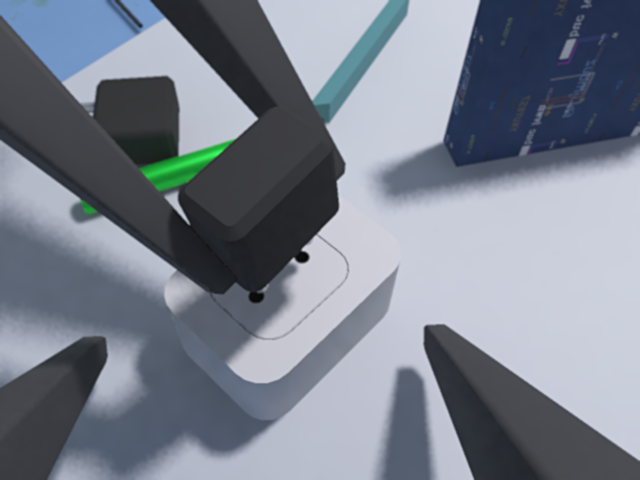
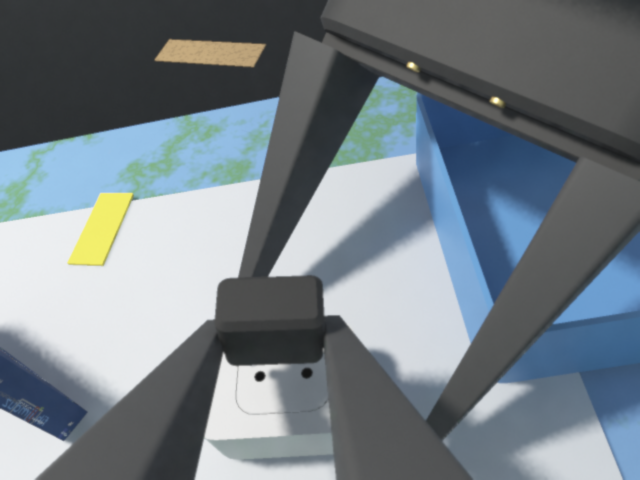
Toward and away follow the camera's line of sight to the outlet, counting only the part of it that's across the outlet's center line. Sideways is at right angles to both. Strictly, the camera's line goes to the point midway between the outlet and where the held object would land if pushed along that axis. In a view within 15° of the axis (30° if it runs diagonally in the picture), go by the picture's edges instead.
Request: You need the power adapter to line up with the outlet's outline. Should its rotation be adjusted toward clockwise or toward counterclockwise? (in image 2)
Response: It should be adjusted toward clockwise.
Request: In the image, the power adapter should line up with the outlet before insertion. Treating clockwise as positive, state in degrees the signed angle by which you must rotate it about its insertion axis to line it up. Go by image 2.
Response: +2°
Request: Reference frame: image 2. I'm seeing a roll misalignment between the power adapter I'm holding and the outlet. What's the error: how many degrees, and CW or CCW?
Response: 2° CCW
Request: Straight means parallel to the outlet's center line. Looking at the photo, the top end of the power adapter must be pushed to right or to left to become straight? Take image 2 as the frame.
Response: left
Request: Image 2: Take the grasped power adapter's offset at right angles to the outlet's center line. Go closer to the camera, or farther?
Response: Closer.
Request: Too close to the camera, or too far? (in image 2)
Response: Too far.
